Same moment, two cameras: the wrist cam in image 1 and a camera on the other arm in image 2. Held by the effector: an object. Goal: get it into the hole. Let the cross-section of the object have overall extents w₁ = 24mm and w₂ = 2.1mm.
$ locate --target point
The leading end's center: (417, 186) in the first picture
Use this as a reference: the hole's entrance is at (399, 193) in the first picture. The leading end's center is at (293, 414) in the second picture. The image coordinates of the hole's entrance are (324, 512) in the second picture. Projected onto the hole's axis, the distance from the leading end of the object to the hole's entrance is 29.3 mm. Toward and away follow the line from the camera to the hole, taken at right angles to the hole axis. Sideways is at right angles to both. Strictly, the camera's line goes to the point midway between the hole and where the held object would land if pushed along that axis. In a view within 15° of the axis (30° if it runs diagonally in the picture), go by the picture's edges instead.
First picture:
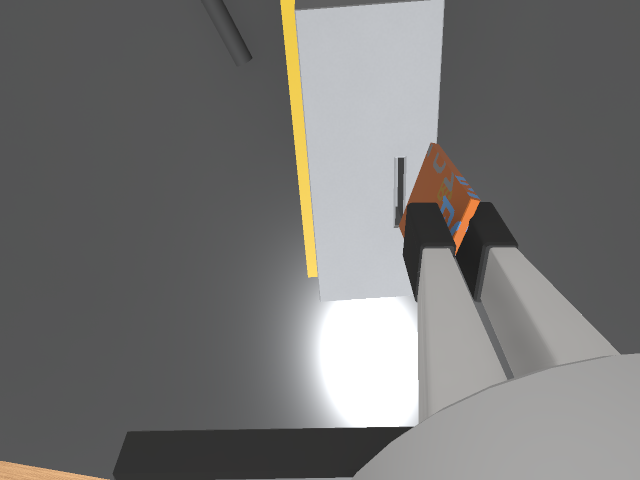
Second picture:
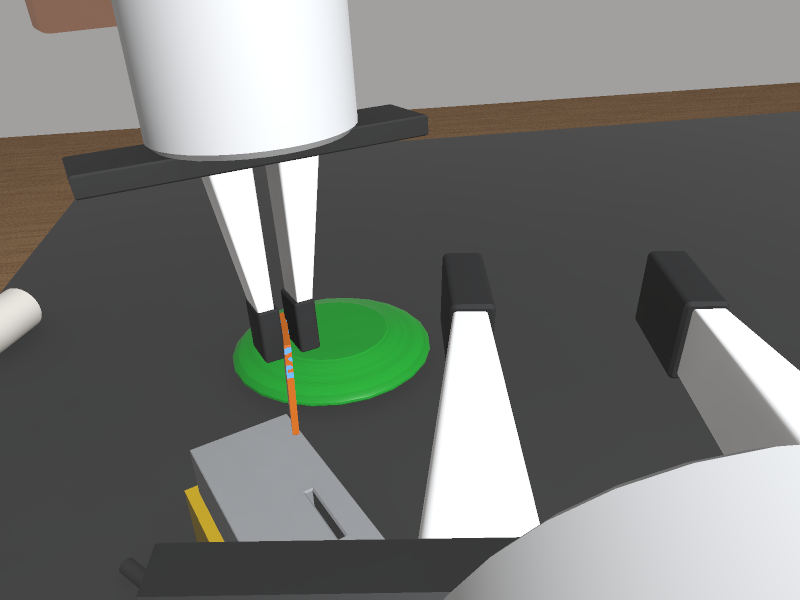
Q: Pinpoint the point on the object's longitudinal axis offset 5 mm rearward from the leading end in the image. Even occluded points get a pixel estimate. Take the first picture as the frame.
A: (422, 194)
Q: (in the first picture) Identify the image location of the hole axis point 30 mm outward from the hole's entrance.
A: (416, 245)
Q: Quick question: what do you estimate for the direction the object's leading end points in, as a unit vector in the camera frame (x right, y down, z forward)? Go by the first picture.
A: [-0.07, -0.50, 0.86]
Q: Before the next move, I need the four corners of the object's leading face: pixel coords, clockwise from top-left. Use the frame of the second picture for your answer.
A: (287, 396), (293, 395), (299, 434), (292, 435)
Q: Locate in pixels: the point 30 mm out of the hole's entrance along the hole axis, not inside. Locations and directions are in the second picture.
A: (316, 441)
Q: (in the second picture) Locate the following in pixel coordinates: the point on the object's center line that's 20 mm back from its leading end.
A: (288, 361)
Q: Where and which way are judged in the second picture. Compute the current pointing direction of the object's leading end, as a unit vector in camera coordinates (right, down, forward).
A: [0.02, 0.91, 0.41]
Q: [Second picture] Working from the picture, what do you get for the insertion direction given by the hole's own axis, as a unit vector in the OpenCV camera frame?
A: [0.04, 0.88, 0.47]
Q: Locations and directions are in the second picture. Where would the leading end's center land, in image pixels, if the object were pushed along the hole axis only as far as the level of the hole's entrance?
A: (302, 481)
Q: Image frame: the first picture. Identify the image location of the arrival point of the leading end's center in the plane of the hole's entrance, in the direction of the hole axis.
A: (400, 141)
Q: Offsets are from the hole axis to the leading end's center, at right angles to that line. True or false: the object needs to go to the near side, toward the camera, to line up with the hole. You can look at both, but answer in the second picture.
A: True
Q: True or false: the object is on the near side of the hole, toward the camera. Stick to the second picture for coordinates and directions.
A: False
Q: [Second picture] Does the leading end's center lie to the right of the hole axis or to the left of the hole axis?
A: left
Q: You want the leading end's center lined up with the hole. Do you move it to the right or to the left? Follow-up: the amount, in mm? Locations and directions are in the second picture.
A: 6 mm right
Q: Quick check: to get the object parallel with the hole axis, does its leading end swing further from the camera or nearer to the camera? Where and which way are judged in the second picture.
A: further
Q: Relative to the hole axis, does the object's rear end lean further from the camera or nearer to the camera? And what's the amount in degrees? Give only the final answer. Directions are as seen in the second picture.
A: 4 deg further
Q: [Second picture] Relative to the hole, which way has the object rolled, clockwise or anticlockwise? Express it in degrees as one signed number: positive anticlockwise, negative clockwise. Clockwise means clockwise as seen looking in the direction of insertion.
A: -19
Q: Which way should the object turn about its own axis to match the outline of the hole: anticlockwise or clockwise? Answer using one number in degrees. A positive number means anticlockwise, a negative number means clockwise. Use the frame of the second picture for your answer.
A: 19
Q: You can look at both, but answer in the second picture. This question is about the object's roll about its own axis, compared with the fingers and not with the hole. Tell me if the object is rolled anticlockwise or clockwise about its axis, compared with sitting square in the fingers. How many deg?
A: 15 deg clockwise
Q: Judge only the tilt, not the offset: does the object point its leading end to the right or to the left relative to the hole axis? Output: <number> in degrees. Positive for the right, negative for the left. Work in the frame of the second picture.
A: -2
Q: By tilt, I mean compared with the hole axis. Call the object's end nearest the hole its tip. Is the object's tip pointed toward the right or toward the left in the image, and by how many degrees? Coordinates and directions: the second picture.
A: Toward the left, 2°
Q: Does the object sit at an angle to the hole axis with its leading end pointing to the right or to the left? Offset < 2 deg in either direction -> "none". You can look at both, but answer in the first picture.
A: left
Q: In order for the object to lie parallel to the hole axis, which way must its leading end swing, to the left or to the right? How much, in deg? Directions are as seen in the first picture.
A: 4 deg right
